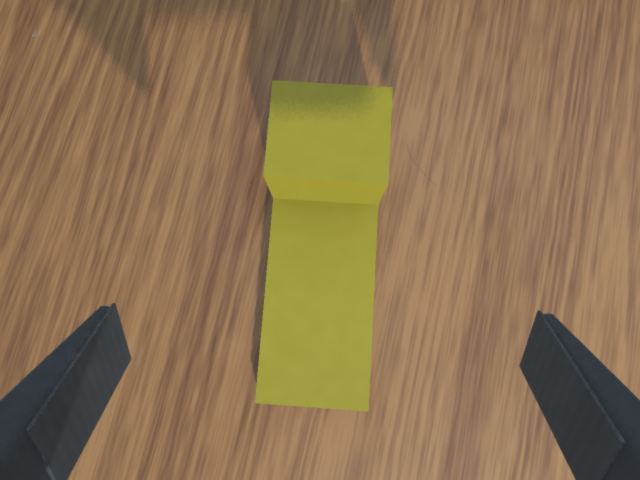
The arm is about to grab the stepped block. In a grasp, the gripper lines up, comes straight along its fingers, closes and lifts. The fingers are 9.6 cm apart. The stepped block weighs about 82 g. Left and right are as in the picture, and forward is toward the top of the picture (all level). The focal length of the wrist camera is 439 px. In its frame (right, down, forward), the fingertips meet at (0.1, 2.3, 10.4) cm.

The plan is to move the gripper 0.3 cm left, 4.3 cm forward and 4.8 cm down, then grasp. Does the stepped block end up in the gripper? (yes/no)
no

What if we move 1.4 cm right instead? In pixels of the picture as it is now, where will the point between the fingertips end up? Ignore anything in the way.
(384, 335)

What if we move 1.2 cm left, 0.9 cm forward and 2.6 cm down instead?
(284, 299)

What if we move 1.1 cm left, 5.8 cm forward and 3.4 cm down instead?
(291, 155)

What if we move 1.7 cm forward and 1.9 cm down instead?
(324, 272)

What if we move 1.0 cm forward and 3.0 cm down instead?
(324, 297)

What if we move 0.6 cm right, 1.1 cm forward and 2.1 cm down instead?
(345, 292)

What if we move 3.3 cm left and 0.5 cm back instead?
(183, 358)
